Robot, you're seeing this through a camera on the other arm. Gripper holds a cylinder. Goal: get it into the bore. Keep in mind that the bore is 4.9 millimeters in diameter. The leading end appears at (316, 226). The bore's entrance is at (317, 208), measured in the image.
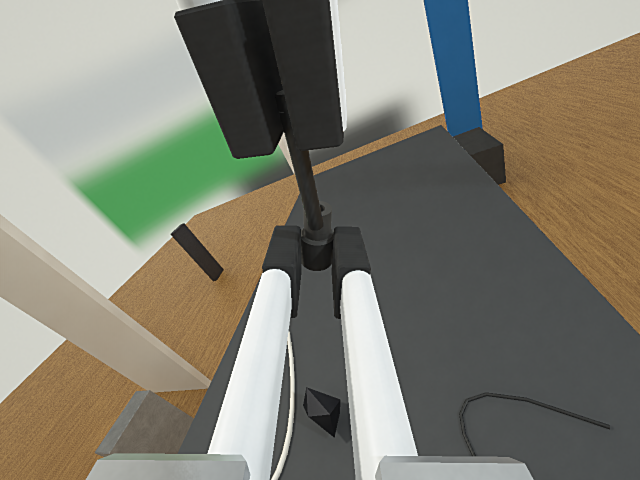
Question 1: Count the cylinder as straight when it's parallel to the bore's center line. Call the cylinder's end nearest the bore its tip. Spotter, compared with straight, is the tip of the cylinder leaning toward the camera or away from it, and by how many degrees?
Away from the camera, 4°
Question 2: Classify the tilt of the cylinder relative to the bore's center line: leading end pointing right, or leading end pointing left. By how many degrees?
11 degrees right
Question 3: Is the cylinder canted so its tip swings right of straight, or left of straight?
Right
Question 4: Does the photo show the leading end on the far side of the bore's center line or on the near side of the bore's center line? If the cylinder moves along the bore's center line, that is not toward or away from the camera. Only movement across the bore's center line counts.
near side
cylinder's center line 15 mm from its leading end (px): (306, 182)
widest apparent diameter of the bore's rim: 15 px
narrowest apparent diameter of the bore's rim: 8 px
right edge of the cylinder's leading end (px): (323, 225)
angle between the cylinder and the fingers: 0 degrees
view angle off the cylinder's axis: 51 degrees
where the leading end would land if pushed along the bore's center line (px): (316, 227)
